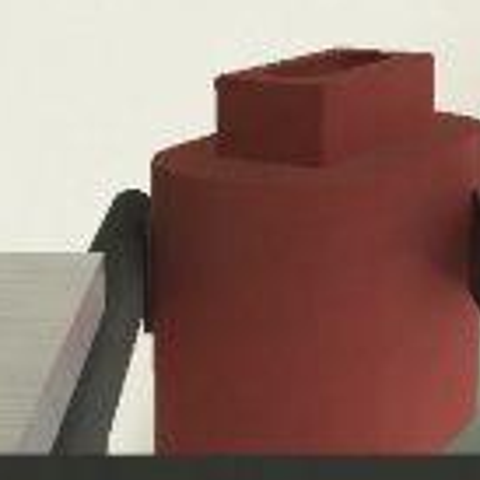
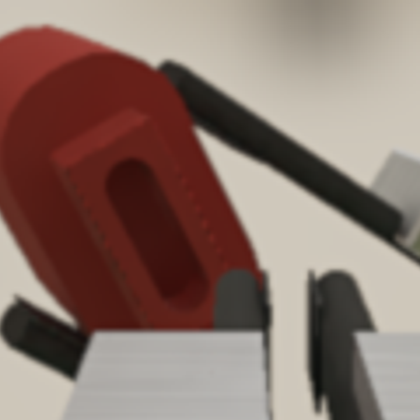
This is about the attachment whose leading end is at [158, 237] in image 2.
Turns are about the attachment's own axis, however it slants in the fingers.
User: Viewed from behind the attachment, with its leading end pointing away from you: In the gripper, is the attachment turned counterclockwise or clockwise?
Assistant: counterclockwise

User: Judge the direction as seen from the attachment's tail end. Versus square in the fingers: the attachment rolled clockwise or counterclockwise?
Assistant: counterclockwise
